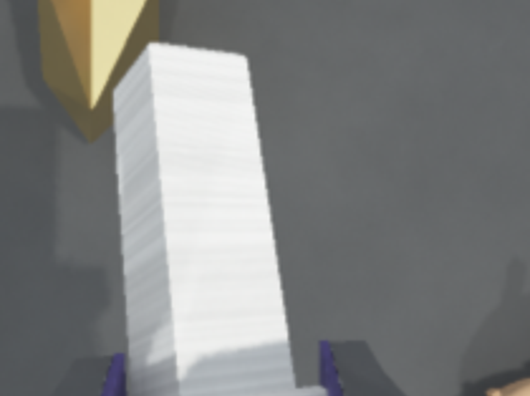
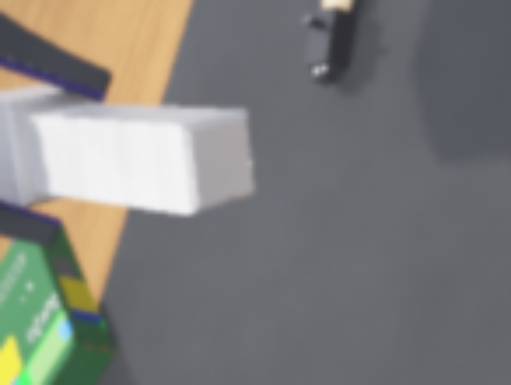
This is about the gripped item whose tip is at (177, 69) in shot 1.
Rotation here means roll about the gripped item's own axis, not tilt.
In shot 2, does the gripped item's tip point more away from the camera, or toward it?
toward
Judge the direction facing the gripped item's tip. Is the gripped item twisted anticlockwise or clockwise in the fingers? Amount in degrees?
28 deg anticlockwise
